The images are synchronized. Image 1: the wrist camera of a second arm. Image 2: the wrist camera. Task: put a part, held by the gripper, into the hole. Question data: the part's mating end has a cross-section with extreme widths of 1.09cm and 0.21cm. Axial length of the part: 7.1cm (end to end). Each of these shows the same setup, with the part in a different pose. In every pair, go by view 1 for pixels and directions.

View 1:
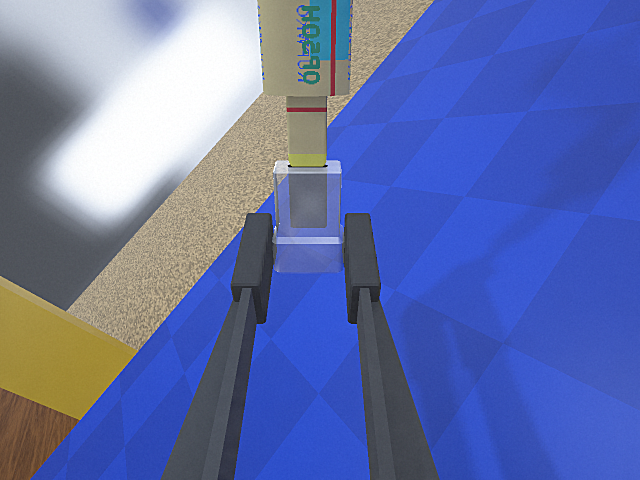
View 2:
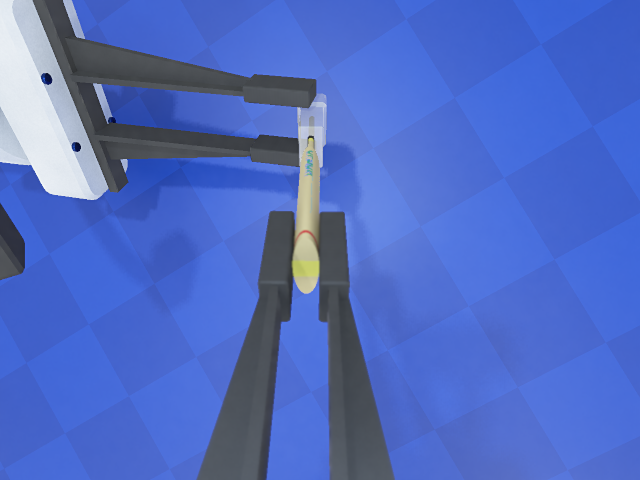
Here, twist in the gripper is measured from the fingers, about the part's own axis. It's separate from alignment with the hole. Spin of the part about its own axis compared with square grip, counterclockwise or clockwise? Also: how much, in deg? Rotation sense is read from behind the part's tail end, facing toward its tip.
0°

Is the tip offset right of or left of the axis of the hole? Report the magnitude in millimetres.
0.0 mm

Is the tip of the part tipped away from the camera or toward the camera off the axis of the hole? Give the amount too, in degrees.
0°

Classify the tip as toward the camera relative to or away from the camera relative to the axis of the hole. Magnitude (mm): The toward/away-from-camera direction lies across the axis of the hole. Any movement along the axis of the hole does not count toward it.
0.0 mm

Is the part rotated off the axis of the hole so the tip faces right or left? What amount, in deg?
0°
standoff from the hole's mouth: 0.1 mm

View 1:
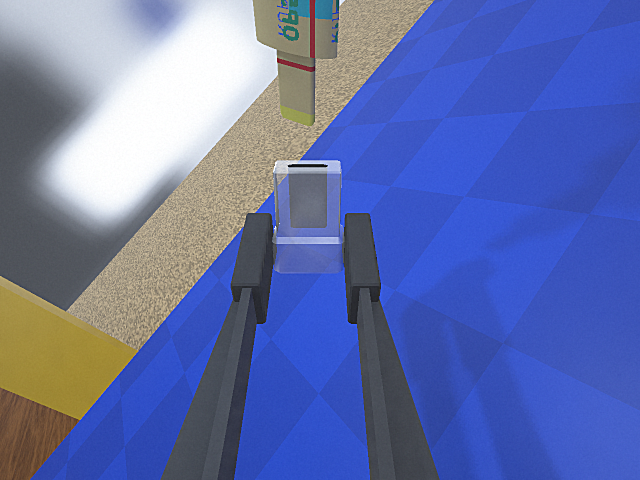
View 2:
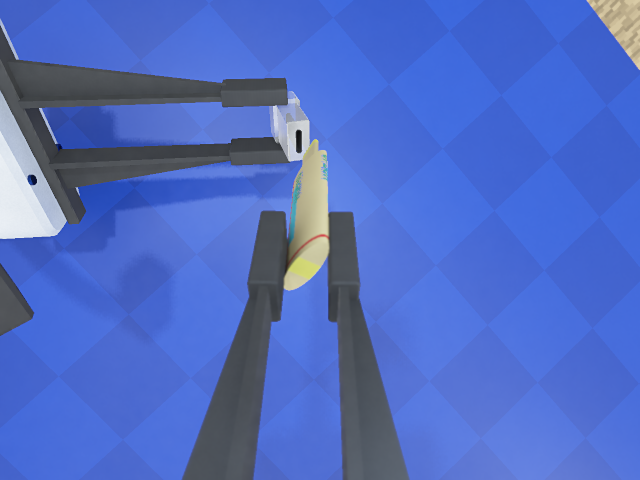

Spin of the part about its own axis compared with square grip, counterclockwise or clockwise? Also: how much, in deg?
clockwise, 31°

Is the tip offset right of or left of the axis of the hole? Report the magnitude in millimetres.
left, 2.5 mm

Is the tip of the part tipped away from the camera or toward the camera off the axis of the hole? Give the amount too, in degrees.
away, 17°

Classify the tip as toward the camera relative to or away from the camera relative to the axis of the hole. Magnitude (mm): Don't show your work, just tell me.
away, 2.0 mm

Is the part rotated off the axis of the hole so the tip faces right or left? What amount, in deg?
0°
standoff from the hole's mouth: 12.4 mm

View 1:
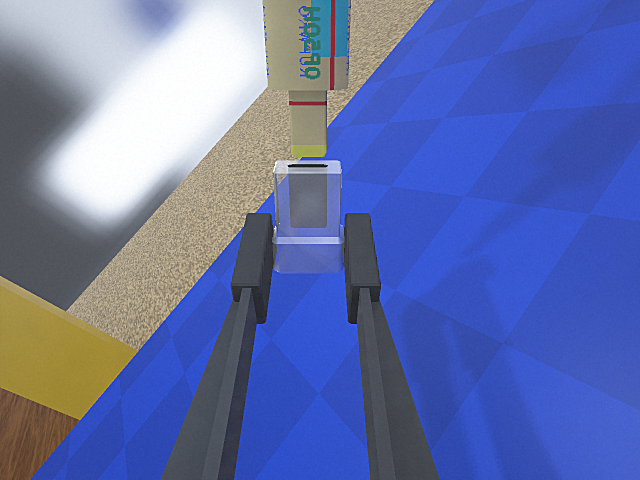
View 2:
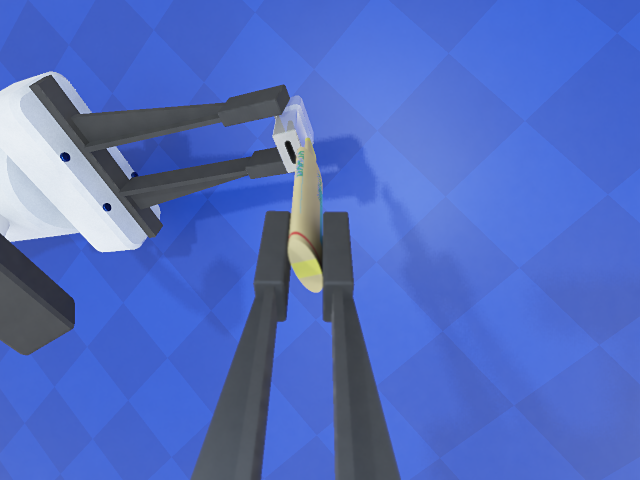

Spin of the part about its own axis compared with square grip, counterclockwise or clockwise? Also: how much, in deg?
counterclockwise, 17°

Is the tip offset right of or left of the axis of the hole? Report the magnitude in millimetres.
right, 0.4 mm

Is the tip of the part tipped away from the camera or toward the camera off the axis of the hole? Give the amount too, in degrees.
0°

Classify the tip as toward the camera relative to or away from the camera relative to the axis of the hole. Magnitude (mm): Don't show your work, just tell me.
away, 8.8 mm

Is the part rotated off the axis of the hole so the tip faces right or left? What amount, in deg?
0°
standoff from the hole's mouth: 0.1 mm

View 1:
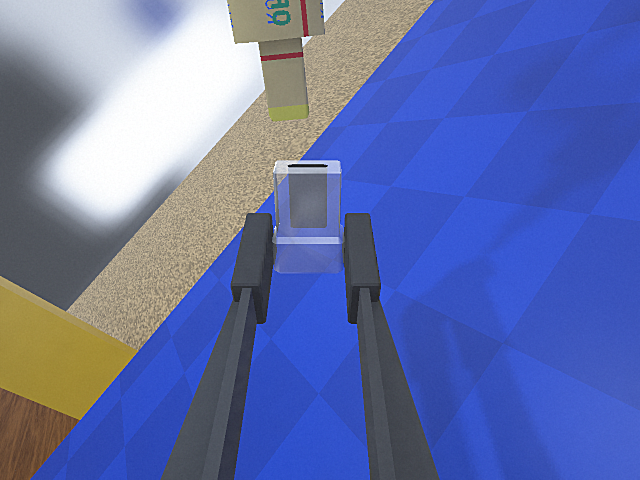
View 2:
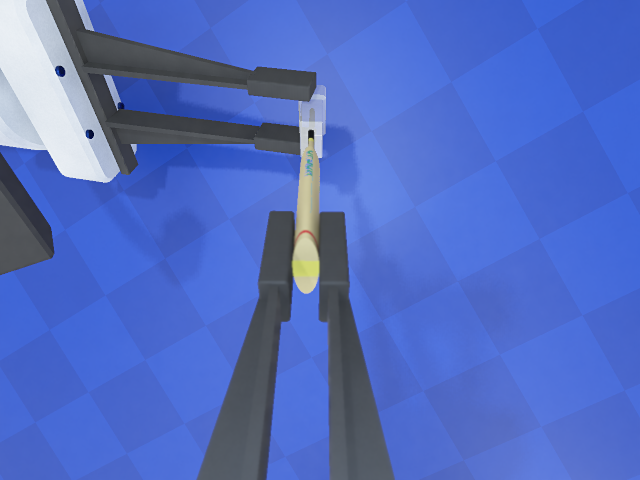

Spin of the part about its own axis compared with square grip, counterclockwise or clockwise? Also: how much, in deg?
0°

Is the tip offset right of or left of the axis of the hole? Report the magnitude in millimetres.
left, 4.6 mm

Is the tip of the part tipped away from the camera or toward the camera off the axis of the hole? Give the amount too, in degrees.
toward, 1°

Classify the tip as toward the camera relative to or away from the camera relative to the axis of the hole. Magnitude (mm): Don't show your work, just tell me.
away, 0.5 mm

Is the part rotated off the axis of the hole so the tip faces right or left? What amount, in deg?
right, 5°
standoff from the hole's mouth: 13.1 mm

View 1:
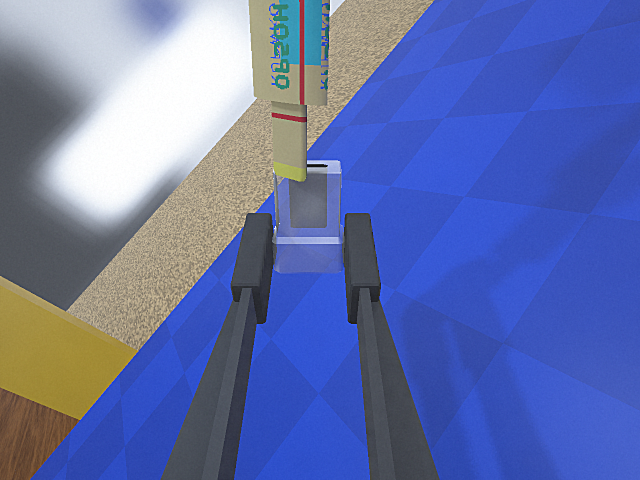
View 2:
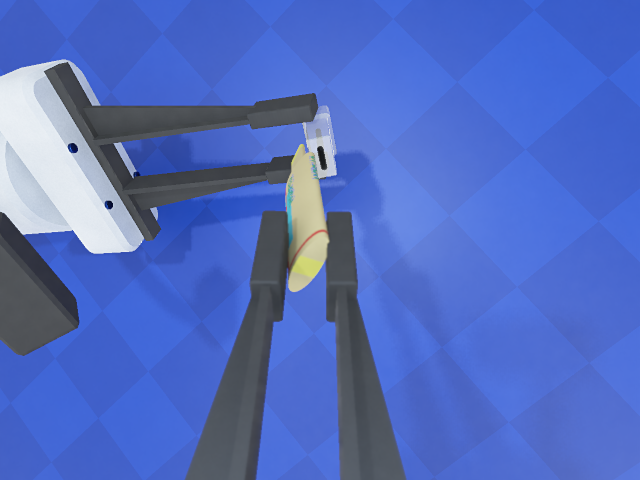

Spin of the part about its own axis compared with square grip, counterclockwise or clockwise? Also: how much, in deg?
clockwise, 26°

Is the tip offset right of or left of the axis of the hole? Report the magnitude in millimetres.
left, 4.9 mm

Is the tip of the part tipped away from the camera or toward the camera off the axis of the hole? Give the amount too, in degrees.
toward, 2°

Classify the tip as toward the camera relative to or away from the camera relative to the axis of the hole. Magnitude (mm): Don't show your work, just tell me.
toward, 9.6 mm

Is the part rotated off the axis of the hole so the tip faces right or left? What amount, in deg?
left, 1°
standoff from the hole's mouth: 0.2 mm
